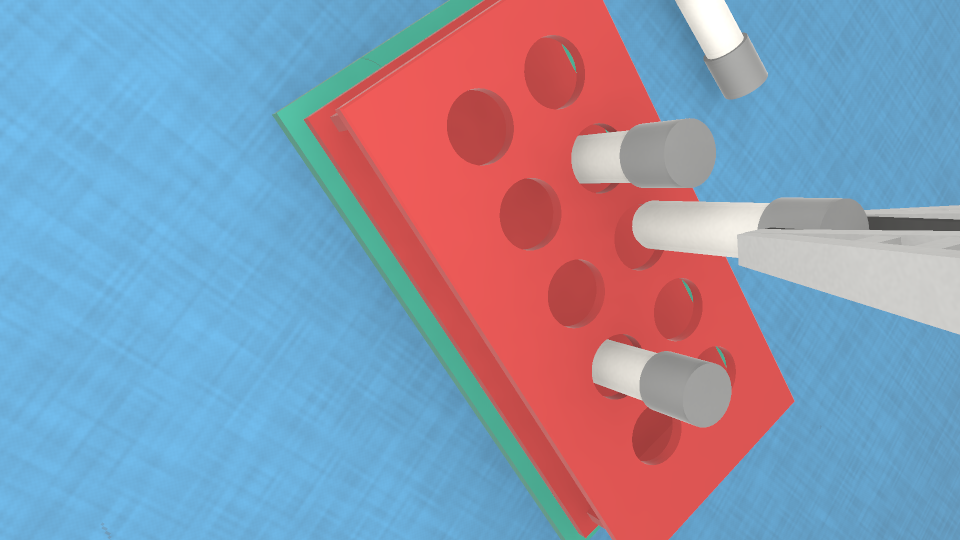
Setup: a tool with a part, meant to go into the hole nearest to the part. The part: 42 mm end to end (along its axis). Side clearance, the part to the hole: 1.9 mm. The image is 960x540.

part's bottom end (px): [649, 224]
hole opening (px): [641, 237]
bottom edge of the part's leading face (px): [647, 246]
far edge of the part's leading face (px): [665, 225]
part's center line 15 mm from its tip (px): [706, 228]
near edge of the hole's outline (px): [614, 235]
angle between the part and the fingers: 0°
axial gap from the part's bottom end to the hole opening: 2.4 mm
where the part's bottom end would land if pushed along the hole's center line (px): [641, 224]
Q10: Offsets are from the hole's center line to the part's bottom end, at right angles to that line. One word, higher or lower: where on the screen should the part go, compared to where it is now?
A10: lower
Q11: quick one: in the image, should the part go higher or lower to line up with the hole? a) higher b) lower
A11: b
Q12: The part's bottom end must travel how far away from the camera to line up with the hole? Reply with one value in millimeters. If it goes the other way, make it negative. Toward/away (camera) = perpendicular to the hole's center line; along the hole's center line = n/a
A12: 0.3
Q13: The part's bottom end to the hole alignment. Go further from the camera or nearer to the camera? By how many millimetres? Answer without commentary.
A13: 0.3 mm further
